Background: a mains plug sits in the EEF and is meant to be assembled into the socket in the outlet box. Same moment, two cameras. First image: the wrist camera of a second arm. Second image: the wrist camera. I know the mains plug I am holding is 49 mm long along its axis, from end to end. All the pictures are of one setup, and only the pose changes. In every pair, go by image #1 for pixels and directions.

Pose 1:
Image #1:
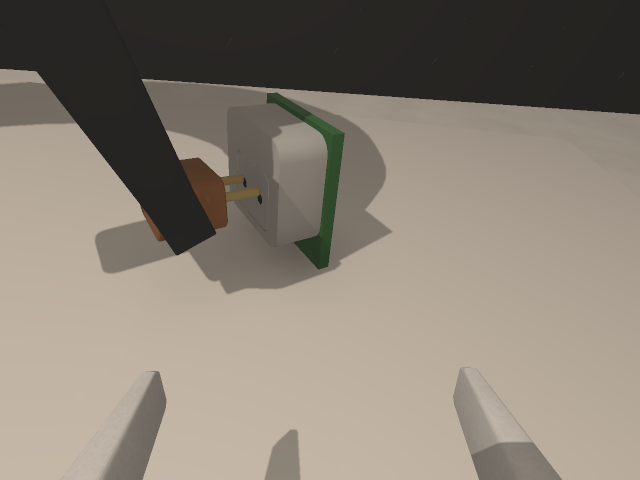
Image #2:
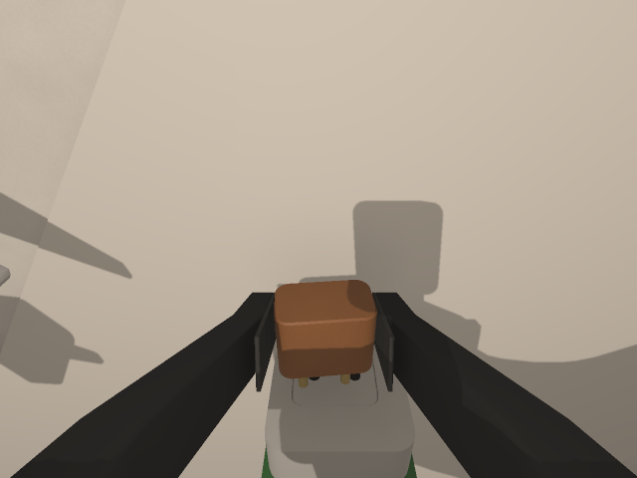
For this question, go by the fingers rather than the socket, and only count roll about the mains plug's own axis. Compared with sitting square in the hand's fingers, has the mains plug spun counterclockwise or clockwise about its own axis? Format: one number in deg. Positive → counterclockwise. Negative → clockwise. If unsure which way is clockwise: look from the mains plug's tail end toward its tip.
5
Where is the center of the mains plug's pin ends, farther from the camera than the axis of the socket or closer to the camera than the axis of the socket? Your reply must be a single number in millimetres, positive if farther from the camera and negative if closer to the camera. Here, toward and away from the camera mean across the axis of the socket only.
-7.0
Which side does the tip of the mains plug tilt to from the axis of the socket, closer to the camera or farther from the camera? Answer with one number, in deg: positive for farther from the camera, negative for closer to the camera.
0

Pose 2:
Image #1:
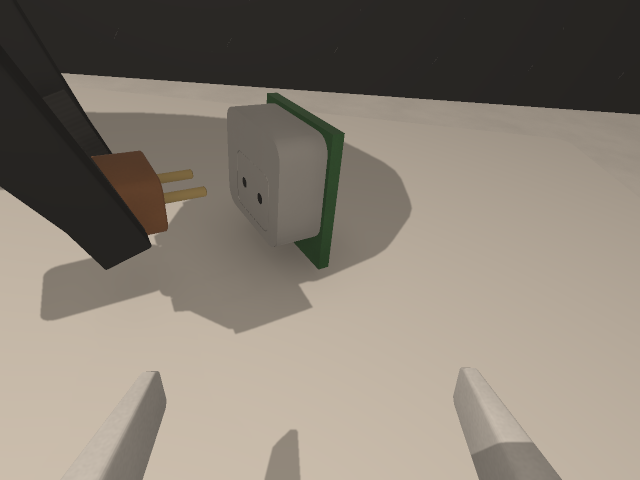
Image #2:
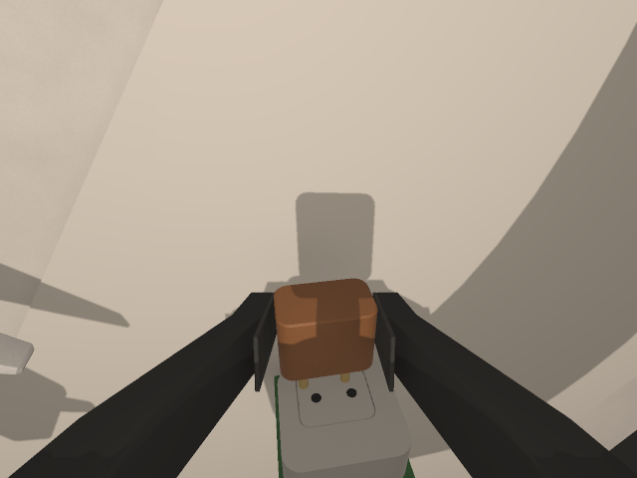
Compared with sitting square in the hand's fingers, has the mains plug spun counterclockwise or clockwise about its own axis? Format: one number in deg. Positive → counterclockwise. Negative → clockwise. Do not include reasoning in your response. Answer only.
10
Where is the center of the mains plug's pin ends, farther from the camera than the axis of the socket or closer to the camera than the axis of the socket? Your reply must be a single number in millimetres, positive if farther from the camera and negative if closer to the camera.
-12.7
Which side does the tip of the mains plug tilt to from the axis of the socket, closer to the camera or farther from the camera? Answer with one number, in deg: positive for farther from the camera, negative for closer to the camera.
0

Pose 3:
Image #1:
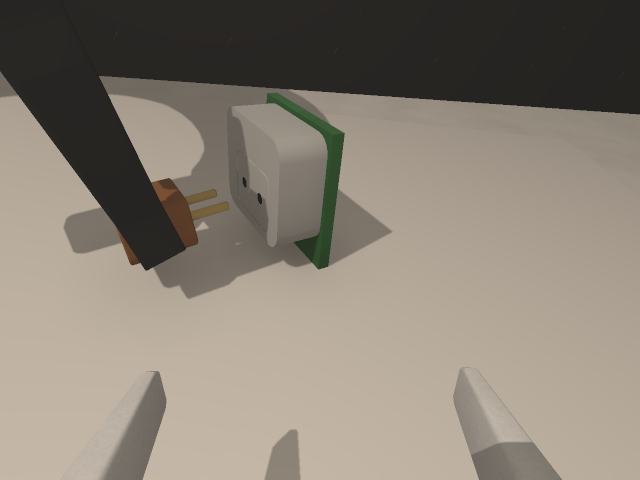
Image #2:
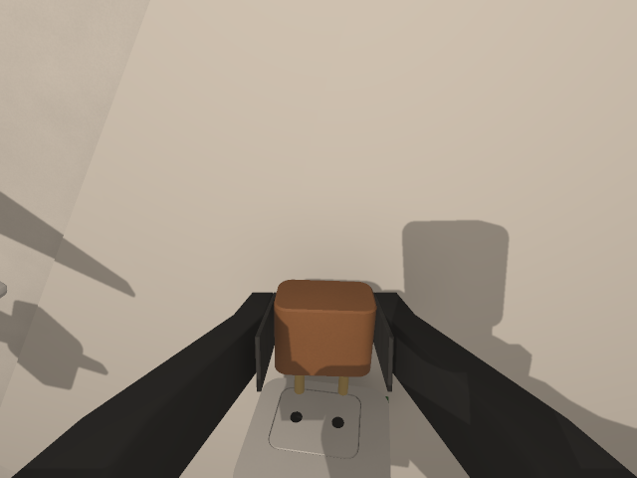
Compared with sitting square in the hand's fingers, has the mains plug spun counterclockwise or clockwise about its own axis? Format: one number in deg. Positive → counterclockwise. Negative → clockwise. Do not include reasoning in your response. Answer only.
0
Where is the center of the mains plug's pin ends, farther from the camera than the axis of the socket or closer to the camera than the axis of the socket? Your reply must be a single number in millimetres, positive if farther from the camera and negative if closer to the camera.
2.5
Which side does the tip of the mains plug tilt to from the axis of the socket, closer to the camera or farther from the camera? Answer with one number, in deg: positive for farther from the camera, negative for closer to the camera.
-4

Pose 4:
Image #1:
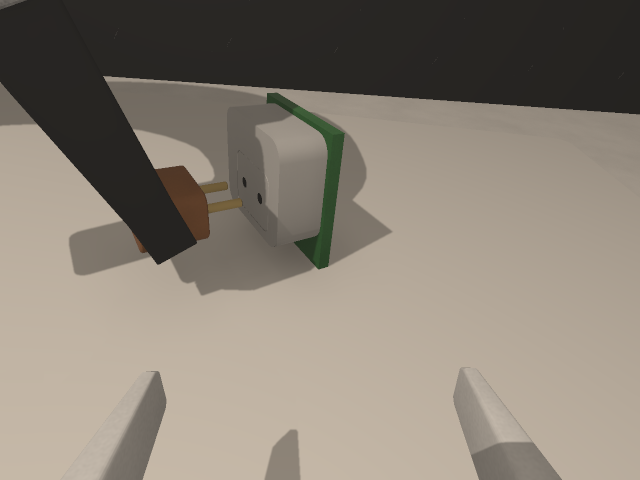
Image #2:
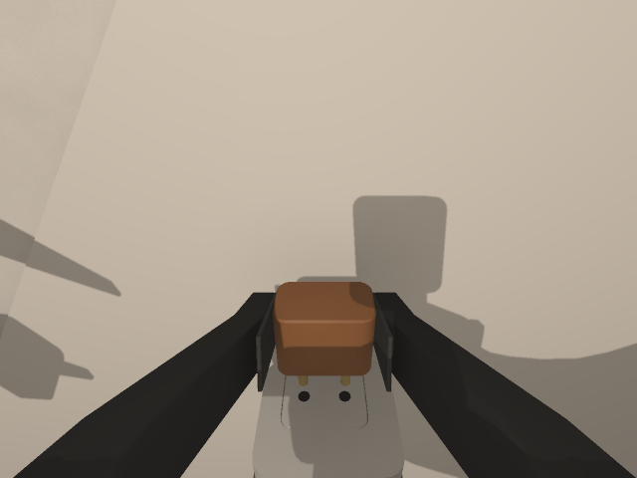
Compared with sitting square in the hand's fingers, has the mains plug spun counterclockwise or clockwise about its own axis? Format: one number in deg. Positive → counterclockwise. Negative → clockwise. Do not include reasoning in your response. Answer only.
0
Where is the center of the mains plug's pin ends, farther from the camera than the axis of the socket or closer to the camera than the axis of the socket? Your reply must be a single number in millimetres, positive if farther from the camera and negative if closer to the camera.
0.0
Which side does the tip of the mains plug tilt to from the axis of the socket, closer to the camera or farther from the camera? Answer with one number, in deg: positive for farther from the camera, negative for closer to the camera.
0
